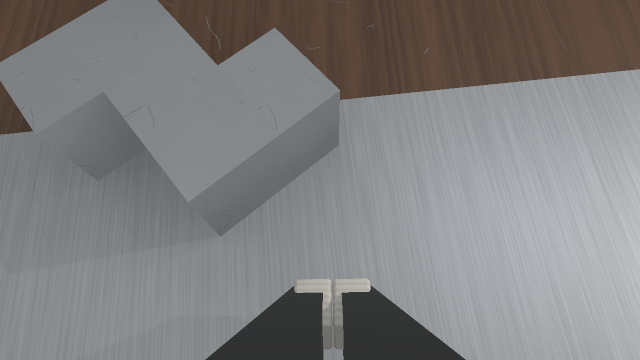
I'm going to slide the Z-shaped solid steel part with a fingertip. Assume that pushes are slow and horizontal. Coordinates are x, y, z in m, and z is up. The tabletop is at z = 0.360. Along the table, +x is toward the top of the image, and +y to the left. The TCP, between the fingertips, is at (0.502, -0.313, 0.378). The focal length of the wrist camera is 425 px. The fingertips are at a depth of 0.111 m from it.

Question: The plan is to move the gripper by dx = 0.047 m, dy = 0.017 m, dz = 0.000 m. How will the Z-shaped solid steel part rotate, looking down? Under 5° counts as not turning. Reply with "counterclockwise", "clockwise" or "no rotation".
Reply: counterclockwise
